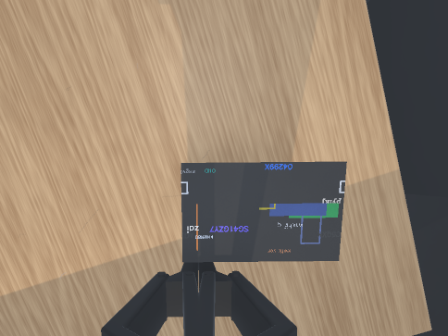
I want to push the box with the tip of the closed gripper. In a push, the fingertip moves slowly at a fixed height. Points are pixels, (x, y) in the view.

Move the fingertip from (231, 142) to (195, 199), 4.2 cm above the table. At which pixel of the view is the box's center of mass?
(244, 203)

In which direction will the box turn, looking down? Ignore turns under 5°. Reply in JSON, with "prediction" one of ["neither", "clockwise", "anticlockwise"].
{"prediction": "anticlockwise"}
